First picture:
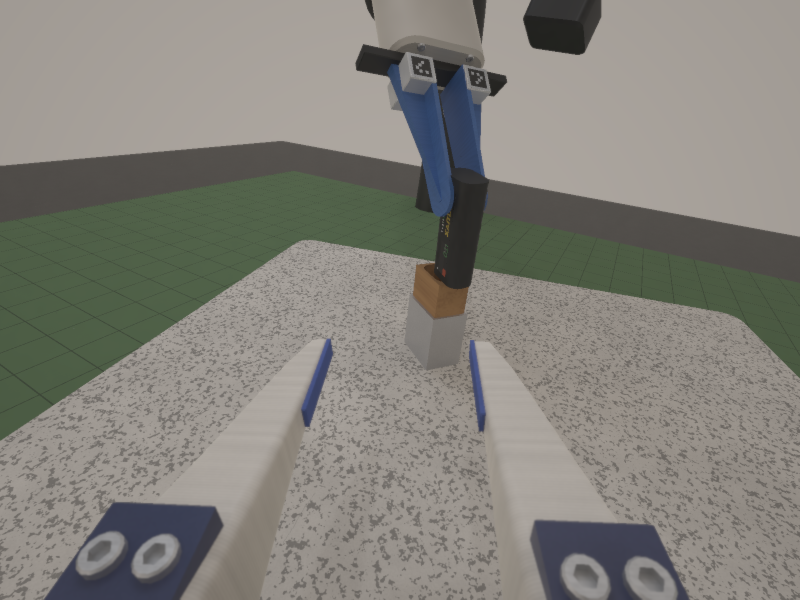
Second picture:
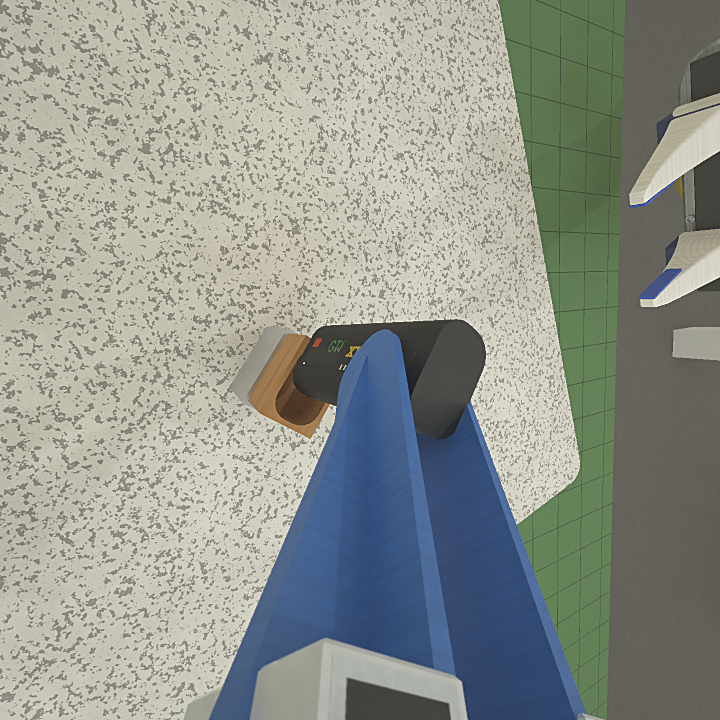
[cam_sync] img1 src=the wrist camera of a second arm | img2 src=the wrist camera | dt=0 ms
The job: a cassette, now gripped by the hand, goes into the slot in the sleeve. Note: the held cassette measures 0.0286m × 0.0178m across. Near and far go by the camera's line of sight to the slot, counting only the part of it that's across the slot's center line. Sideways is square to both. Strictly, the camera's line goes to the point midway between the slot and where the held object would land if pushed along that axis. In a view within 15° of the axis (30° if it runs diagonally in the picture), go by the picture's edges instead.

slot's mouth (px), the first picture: (442, 272)
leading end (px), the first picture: (452, 277)
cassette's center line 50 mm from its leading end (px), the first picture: (462, 204)
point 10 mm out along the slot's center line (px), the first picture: (444, 259)
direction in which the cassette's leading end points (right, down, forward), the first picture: [-0.05, 0.82, 0.57]
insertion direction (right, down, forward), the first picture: [-0.08, 0.88, 0.47]
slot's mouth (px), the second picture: (308, 387)
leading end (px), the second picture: (322, 362)
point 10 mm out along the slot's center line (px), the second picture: (317, 392)
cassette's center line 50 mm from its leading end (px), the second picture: (404, 372)
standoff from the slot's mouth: 1.7 mm
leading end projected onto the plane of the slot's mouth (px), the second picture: (320, 361)
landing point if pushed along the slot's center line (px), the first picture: (451, 279)

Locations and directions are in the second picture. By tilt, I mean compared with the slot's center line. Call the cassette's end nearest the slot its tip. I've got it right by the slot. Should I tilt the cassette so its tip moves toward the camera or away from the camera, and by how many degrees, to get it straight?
Tip away from the camera, 5°

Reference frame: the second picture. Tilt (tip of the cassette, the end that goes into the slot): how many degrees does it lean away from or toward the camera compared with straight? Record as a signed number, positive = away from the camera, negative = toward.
-5°

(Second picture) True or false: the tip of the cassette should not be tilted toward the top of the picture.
False
